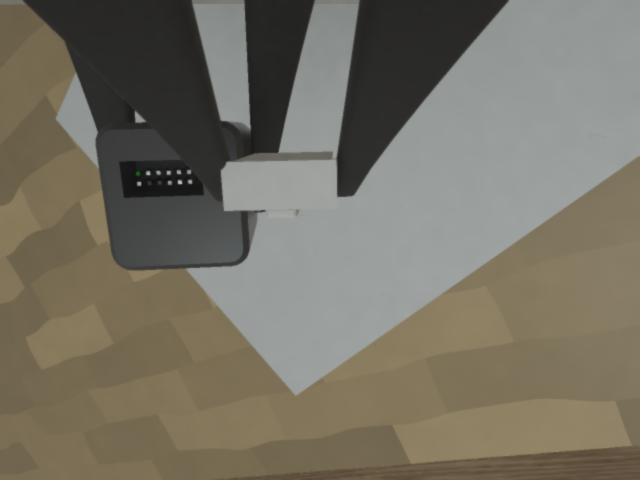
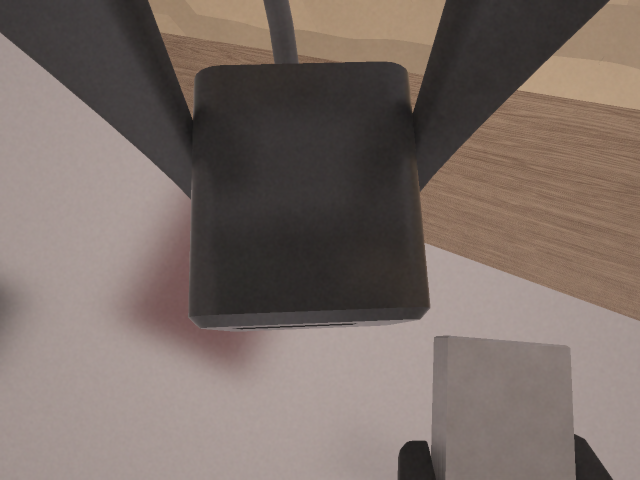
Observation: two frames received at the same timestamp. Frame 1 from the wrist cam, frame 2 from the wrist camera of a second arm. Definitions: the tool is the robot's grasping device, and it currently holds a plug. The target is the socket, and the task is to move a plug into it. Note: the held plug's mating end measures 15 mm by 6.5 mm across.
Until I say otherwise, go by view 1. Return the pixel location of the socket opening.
[162, 178]
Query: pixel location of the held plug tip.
[294, 169]
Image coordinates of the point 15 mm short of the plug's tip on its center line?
[286, 178]
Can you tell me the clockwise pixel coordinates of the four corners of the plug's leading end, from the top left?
[255, 153], [333, 151], [333, 185], [257, 186]
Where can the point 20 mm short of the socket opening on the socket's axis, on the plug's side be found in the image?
[127, 193]
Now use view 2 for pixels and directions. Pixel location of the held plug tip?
[498, 340]
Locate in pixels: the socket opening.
[296, 326]
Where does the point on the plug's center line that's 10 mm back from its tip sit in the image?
[498, 422]
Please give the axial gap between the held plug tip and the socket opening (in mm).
2.8
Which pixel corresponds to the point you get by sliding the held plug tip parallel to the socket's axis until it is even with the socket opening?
[495, 318]
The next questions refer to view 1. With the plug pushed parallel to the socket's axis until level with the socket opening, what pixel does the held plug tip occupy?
[294, 167]
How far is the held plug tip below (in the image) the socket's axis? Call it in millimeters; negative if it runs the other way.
-1.9
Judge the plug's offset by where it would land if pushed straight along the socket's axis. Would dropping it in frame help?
Yes
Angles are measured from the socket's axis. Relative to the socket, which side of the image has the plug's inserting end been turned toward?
Right
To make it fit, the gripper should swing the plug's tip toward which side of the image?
Left
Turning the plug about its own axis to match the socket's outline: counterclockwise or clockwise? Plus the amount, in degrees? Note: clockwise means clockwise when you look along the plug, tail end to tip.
0 deg
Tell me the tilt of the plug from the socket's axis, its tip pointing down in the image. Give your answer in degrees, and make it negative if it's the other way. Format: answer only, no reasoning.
0
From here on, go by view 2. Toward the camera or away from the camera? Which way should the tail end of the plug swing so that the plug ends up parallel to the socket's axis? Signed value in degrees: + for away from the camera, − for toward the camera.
1
